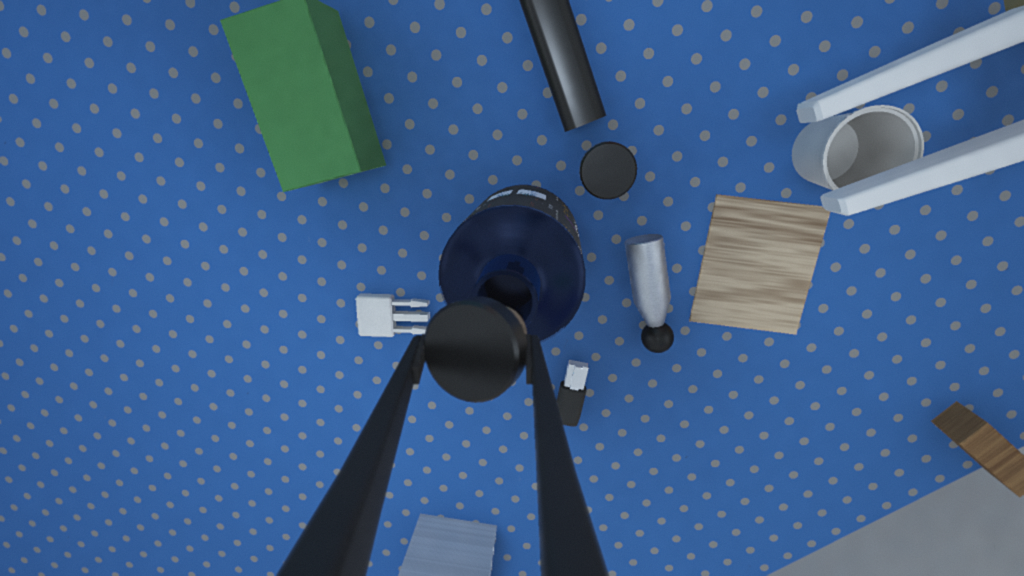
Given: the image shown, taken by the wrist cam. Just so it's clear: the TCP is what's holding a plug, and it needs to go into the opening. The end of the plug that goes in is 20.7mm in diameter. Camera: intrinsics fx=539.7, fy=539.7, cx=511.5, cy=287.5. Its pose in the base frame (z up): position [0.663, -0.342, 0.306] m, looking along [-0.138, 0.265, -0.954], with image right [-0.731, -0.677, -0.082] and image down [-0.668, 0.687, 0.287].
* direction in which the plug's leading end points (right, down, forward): [0.34, -0.15, 0.93]
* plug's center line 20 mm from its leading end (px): (474, 348)
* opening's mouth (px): (504, 302)
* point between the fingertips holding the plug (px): (476, 341)
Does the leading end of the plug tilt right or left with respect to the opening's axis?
right
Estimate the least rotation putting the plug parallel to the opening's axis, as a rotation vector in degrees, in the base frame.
[5, -16, 0]
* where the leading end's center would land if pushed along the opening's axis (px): (509, 300)
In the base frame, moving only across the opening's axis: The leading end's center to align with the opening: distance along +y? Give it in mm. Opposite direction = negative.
1.7
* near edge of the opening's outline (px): (512, 276)
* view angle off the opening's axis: 19°
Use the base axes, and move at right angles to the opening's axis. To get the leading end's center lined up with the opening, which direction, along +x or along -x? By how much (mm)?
+x, 1.0 mm
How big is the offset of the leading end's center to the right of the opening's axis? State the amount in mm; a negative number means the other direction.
1.7
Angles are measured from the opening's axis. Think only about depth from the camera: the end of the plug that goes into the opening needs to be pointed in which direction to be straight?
Toward the camera
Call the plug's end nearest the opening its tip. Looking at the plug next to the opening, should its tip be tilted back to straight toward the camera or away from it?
Its tip should be tilted back toward the camera.
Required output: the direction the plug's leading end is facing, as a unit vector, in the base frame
[-0.28, -0.09, -0.96]
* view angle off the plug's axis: 25°
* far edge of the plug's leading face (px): (492, 357)
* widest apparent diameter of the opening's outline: 57 px
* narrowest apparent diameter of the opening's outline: 53 px
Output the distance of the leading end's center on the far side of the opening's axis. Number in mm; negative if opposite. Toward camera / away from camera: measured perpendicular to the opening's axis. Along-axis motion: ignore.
-1.0
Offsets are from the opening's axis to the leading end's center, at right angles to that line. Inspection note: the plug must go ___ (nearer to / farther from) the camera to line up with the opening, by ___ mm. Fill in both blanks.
Farther from, 1.0 mm
